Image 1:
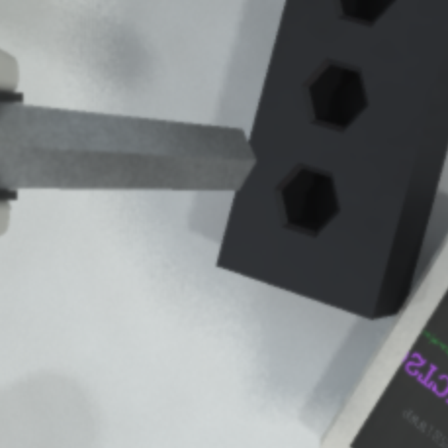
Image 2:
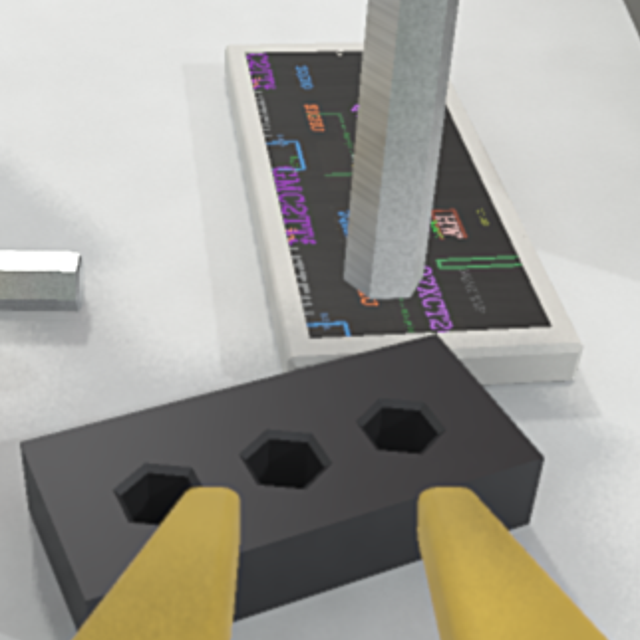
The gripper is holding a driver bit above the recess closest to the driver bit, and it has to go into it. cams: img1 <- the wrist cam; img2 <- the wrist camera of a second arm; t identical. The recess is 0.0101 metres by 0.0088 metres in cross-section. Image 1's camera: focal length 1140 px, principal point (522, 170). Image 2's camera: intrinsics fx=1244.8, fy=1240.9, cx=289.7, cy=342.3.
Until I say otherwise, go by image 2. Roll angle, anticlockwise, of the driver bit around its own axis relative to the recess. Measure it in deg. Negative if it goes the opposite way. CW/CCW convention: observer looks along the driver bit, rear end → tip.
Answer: 12
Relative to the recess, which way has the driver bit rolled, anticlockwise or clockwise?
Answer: Anticlockwise
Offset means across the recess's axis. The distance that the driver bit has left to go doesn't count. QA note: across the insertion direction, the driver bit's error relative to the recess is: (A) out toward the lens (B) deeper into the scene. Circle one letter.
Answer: A
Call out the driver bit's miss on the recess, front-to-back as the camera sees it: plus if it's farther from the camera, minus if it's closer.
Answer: -3.2 mm
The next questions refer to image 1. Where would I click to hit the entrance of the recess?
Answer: (306, 199)
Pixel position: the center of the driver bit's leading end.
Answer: (227, 158)
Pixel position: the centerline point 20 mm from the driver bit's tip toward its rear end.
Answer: (137, 153)
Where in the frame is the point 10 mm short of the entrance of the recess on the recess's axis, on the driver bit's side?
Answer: (274, 199)
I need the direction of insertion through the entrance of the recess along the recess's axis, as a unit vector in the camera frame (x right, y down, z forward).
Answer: [0.29, 0.03, 0.96]
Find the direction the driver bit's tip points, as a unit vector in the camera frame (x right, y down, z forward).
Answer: [0.28, 0.02, 0.96]
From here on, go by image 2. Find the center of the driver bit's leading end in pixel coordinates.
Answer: (383, 281)
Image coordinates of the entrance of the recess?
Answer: (400, 425)
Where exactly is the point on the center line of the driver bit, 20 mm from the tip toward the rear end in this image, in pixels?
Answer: (399, 129)
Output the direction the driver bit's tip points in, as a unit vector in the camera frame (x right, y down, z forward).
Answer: [-0.04, 0.79, 0.61]
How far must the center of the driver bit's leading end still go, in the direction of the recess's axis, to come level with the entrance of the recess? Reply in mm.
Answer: 25.1 mm
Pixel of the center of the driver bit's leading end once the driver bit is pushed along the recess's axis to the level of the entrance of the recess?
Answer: (366, 437)
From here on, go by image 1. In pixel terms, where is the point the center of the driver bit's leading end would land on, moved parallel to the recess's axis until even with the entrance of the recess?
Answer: (313, 166)
